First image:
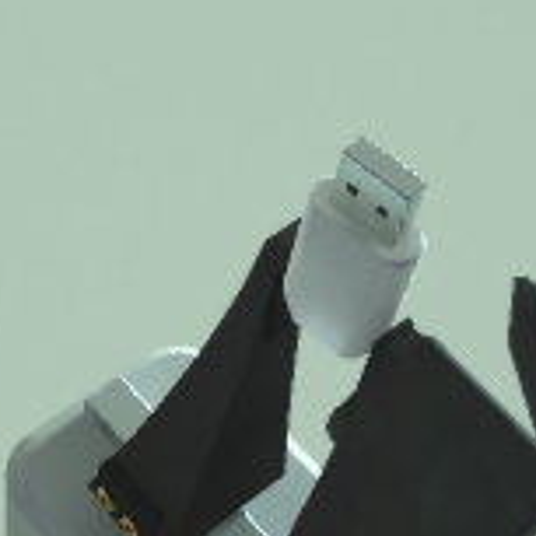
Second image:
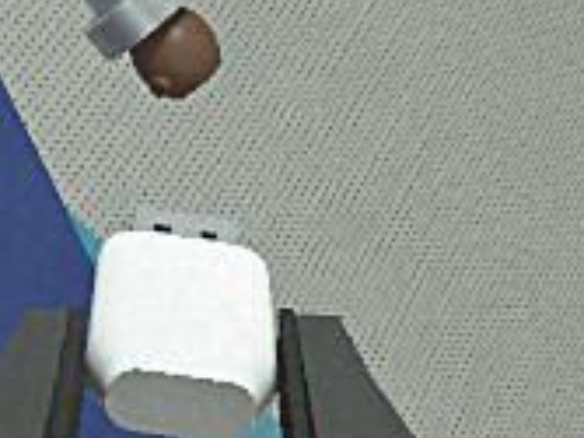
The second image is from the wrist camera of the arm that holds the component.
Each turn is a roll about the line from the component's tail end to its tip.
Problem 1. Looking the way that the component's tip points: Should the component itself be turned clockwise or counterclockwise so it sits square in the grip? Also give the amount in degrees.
Counterclockwise, 8°

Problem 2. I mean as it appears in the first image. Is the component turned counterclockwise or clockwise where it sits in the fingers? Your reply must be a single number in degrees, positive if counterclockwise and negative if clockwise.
8

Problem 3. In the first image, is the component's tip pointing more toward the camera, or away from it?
Toward

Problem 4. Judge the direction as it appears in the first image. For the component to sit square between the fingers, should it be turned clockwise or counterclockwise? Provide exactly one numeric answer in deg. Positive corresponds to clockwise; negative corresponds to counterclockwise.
8
